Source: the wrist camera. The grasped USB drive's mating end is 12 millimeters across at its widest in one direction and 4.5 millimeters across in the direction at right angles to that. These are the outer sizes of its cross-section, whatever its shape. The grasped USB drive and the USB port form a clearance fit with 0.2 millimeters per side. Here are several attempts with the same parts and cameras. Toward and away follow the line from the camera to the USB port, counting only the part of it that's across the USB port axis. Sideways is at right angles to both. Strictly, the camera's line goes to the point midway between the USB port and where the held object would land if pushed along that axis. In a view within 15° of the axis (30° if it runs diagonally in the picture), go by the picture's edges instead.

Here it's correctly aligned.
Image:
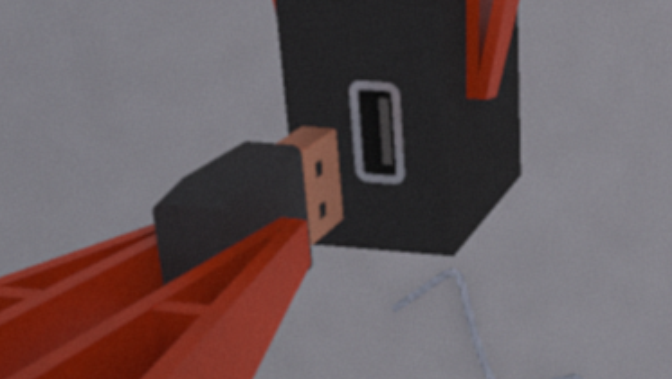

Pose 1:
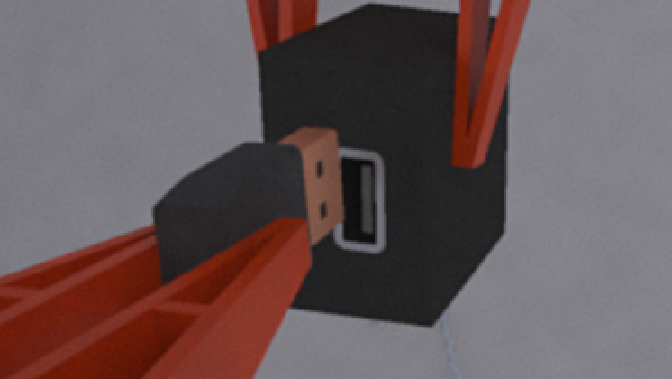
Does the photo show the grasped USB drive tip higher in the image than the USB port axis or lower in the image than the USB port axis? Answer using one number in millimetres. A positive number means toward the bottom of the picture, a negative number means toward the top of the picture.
-7.2

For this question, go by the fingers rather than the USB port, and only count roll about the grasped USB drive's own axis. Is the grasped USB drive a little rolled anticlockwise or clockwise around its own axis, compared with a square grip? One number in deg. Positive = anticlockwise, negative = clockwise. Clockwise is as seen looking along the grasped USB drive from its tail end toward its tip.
0.1

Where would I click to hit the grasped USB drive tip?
(323, 174)

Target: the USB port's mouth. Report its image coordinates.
(358, 201)

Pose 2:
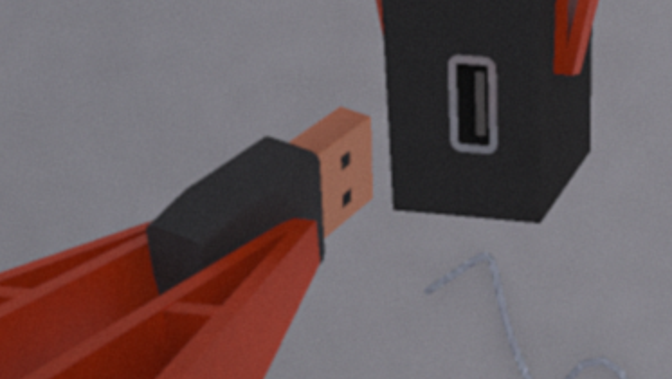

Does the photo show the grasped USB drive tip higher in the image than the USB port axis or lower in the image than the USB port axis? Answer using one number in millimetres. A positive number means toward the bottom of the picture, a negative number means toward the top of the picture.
-1.9

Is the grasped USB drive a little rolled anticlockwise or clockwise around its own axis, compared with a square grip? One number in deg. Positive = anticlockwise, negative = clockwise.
-7.9

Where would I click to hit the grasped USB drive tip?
(357, 152)

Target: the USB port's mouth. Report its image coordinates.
(473, 105)

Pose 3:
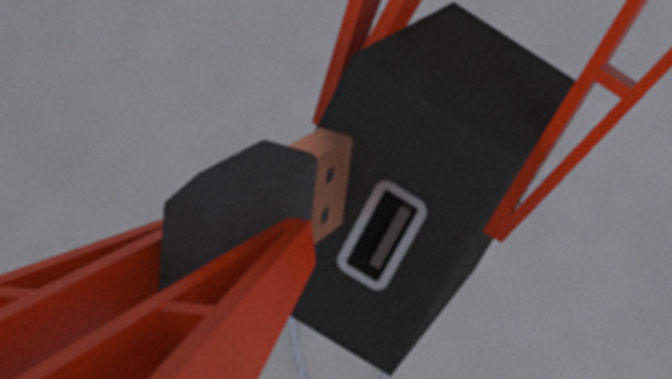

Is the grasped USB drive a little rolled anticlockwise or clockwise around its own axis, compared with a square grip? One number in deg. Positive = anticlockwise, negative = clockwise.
-11.2

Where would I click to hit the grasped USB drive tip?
(331, 176)

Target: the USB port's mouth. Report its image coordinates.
(381, 236)

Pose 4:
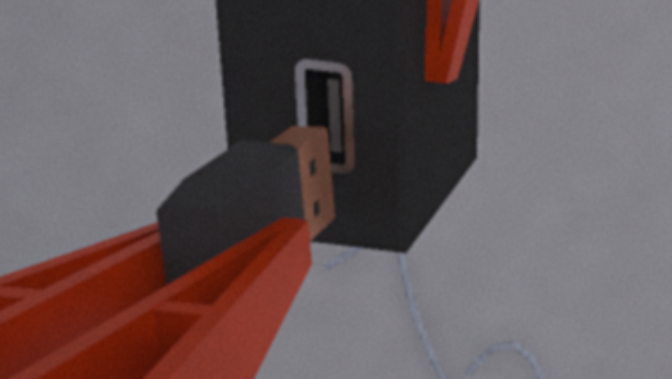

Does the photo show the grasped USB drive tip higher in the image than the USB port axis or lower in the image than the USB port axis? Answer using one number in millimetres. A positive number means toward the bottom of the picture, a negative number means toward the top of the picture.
5.7

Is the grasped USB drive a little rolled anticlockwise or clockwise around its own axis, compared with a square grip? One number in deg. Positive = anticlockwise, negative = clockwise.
0.1

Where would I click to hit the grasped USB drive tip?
(314, 172)

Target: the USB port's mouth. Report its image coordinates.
(325, 117)

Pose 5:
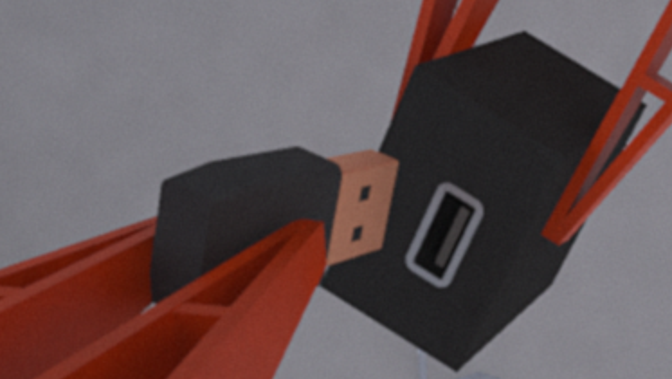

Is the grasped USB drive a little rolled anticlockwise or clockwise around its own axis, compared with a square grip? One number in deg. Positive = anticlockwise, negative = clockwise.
-13.7

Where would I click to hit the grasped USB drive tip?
(376, 199)

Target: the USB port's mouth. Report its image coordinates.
(444, 235)

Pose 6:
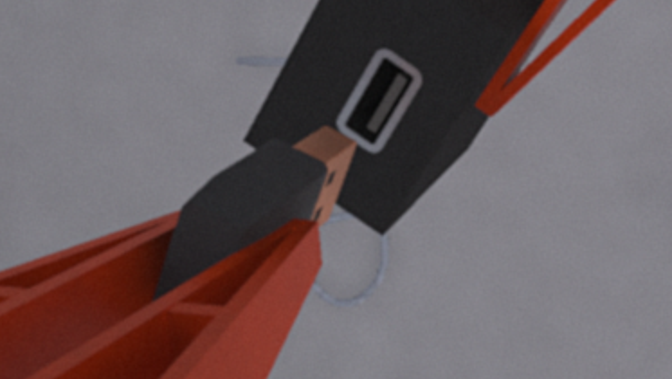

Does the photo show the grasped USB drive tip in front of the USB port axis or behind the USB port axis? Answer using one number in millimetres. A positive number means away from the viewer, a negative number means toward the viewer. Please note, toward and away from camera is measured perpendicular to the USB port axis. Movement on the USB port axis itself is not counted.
3.1

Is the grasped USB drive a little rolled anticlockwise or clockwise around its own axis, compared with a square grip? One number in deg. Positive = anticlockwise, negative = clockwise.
-23.4

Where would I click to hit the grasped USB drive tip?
(326, 173)

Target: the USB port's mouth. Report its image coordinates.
(379, 101)
